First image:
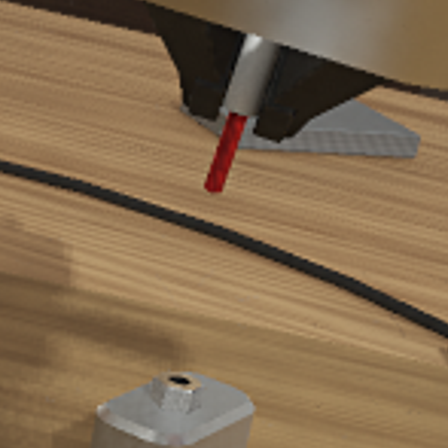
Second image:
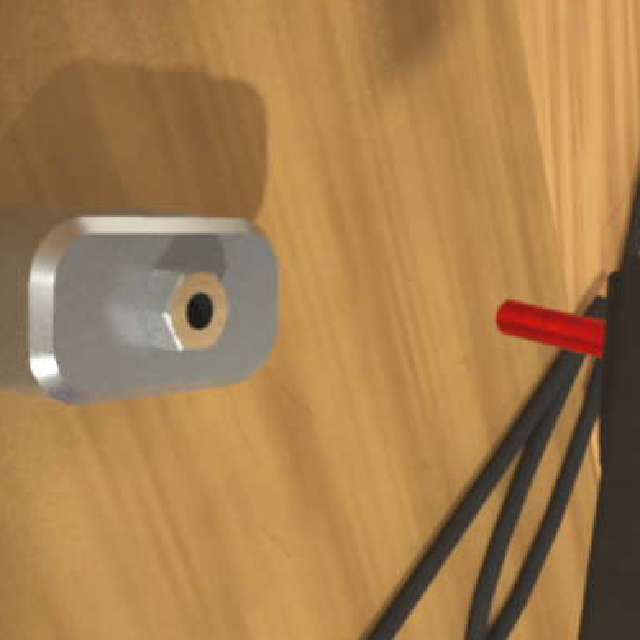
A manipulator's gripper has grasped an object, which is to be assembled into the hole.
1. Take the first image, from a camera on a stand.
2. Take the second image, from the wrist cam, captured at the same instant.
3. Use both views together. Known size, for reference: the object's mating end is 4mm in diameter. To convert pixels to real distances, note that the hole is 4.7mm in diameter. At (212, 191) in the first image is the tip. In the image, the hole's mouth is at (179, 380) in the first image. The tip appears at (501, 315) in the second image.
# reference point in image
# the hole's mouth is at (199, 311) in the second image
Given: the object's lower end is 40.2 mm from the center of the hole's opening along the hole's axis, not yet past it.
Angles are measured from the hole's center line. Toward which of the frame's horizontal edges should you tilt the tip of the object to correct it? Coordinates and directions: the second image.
Toward the bottom edge

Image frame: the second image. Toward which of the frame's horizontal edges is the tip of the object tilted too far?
Toward the top edge

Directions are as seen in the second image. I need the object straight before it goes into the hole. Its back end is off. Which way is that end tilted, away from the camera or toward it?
Away from the camera.

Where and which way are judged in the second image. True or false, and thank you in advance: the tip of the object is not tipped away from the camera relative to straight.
True

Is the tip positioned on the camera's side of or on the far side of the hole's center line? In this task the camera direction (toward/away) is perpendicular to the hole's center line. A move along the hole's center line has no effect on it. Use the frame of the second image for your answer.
far side

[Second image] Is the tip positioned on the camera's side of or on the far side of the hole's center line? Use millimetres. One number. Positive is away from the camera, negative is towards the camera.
4.3
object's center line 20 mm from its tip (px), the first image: (243, 101)
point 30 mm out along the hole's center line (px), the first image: (206, 247)
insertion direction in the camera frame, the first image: [-0.14, 0.94, 0.30]
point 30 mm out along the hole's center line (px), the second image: (399, 340)
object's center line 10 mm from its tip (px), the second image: (580, 334)
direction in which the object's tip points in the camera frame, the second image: [-0.91, -0.23, 0.35]
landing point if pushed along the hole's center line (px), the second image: (229, 279)
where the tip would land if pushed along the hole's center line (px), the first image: (175, 369)
